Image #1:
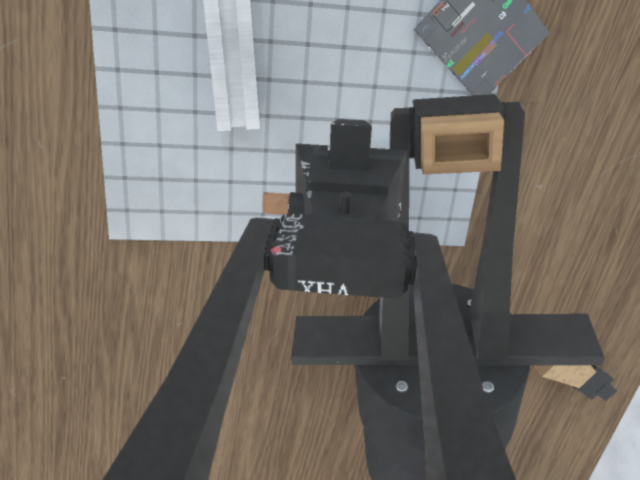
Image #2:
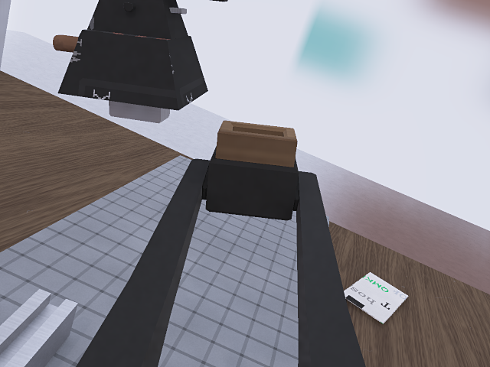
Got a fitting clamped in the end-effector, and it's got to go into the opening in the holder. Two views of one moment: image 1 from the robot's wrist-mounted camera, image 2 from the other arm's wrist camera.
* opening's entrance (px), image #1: (462, 148)
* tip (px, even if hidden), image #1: (349, 182)
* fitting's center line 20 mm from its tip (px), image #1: (345, 214)
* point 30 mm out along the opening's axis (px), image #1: (479, 191)
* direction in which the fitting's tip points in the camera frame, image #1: [0.10, -0.51, 0.86]
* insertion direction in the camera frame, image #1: [0.10, -0.48, 0.87]
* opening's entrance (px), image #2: (258, 129)
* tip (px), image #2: (140, 117)
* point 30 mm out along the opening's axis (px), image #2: (271, 18)
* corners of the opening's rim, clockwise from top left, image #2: (233, 123), (283, 129), (284, 135), (231, 129)
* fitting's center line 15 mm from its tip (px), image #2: (140, 59)
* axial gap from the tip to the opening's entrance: 1.6 mm
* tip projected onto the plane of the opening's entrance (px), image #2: (139, 122)
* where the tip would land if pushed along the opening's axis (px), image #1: (349, 180)
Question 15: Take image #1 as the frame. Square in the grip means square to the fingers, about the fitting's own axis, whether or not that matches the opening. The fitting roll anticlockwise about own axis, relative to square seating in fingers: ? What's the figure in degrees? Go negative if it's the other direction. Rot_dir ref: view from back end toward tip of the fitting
2
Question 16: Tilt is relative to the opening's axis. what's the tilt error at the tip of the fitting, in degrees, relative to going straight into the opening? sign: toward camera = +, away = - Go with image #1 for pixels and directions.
+2°
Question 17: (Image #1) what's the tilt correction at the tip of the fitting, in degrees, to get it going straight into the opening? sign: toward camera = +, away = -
-2°
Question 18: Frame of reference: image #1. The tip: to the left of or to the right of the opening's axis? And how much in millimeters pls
left, 32.7 mm
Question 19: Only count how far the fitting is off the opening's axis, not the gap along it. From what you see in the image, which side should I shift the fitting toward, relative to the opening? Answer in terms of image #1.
The right
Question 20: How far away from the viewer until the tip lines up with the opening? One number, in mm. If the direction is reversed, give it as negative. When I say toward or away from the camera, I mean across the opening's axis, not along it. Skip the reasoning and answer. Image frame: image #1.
-5.1
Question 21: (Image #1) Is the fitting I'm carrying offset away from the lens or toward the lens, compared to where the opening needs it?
It's offset away from the lens.
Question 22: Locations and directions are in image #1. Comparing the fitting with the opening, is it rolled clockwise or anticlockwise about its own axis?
clockwise
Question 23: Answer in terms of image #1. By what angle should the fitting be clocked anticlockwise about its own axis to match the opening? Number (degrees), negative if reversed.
7
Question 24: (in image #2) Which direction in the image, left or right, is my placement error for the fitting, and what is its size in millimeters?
Left, 32.9 mm
